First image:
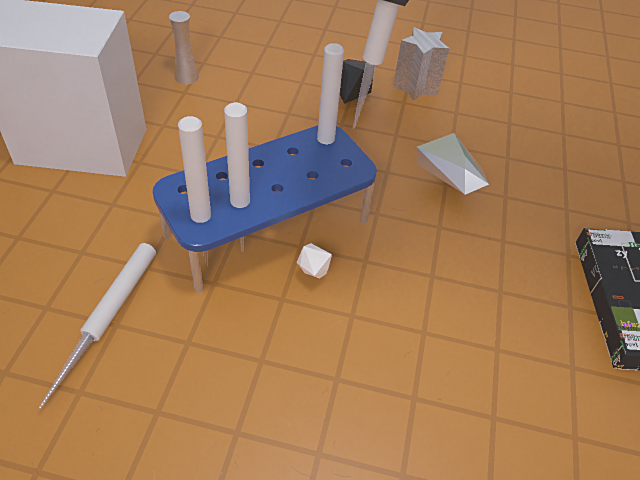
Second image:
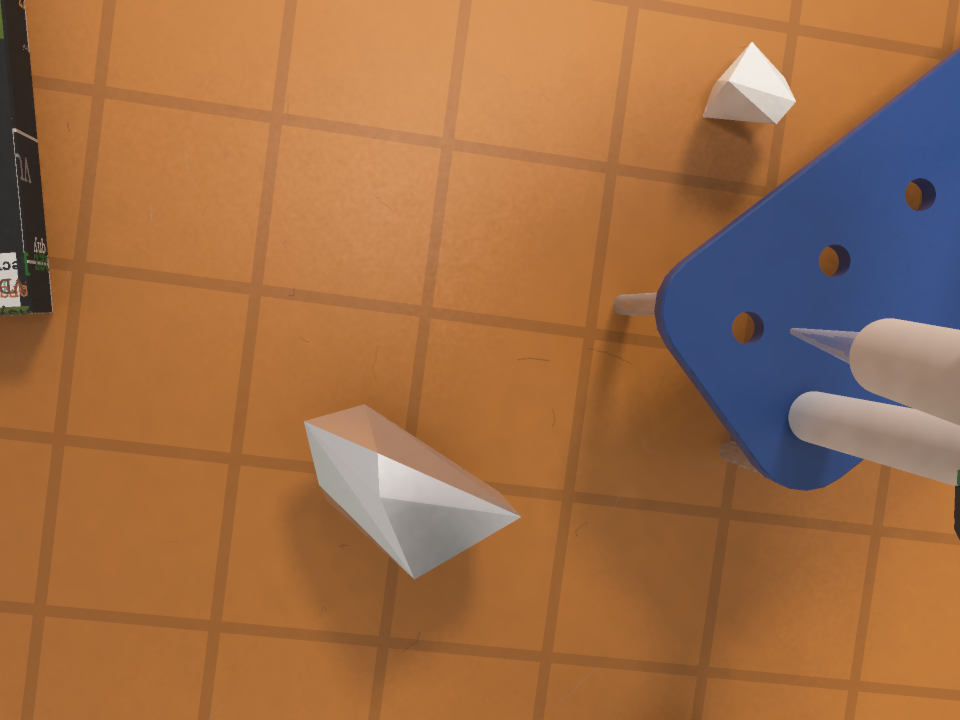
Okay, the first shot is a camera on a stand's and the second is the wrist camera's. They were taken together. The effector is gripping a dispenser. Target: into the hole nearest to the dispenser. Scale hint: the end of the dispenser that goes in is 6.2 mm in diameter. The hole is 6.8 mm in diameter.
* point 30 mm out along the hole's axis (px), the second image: [811, 330]
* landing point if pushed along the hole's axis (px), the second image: [740, 328]
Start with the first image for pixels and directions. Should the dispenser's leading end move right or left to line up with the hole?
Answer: left
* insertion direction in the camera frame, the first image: [-0.06, 0.65, 0.76]
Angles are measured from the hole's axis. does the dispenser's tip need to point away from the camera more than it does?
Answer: yes
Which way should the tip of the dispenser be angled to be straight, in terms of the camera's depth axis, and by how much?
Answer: Away from the camera, 4°
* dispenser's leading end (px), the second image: [793, 331]
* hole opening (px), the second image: [748, 328]
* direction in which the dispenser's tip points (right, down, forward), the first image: [-0.18, 0.68, 0.71]
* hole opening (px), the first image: [346, 162]
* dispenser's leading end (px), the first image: [353, 127]
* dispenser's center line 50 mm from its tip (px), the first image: [376, 46]
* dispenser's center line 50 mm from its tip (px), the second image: [908, 362]
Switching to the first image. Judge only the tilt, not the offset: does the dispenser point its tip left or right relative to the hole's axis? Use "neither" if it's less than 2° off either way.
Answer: left
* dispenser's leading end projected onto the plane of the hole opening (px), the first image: [349, 162]
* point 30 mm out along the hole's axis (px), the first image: [351, 122]
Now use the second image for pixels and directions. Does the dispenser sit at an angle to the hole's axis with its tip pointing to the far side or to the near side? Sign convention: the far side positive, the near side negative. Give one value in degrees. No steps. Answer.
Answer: 6
